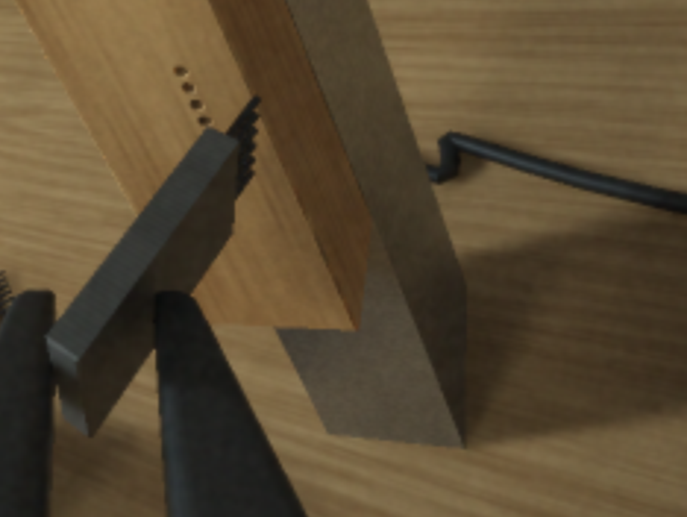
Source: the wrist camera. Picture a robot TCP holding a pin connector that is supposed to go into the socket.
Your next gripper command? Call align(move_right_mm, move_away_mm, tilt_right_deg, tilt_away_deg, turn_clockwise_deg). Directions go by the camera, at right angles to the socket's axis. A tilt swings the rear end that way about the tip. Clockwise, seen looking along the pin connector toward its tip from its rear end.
align(-6.1, 0.8, 17, -7, -23)
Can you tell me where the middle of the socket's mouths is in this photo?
(201, 113)
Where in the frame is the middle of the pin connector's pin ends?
(253, 136)
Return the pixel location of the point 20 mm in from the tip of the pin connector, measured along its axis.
(155, 272)
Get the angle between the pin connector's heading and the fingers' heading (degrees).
37
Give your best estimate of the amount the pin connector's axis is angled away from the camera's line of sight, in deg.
56
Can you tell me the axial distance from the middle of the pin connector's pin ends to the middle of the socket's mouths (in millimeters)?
1.8
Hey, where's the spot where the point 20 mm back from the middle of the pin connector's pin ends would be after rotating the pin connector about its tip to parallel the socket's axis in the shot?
(216, 288)
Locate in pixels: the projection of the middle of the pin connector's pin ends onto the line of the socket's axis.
(197, 125)
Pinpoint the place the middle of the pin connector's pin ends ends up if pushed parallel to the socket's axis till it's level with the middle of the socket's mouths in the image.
(256, 124)
